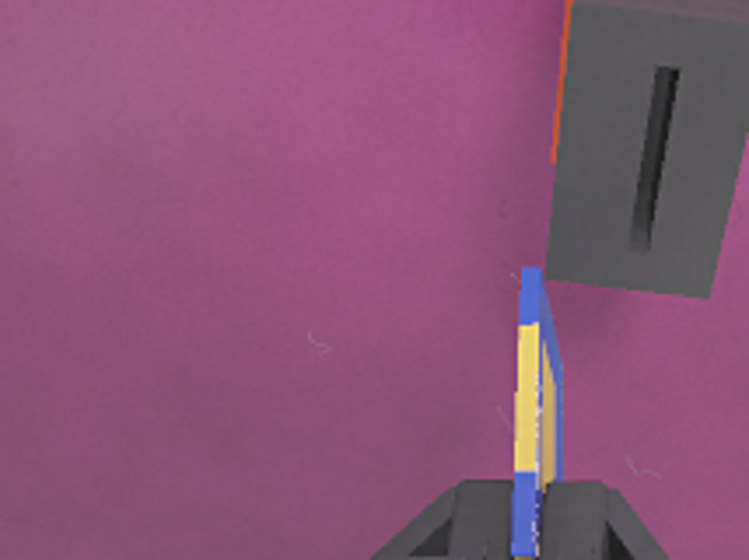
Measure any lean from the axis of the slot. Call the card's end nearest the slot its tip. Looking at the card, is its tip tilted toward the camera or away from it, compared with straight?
toward
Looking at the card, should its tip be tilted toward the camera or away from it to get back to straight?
away
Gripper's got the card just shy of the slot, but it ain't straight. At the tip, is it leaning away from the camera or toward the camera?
Toward
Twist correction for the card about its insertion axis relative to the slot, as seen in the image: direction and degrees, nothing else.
clockwise 10°
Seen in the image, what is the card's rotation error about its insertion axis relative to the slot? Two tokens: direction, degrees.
anticlockwise 10
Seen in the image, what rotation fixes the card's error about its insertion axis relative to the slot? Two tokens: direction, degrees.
clockwise 10
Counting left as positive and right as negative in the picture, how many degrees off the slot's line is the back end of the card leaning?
-6°
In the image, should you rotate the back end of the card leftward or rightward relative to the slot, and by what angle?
Leftward, 6°
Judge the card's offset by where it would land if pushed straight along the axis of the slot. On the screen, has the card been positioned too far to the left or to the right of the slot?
It has been positioned too far to the left.
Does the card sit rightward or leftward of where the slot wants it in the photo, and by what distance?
Leftward, 10.3 mm
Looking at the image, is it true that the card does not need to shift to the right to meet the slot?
No
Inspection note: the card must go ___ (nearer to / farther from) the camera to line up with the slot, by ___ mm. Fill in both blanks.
Nearer to, 20.9 mm
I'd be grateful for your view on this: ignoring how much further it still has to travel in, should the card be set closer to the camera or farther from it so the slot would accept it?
closer
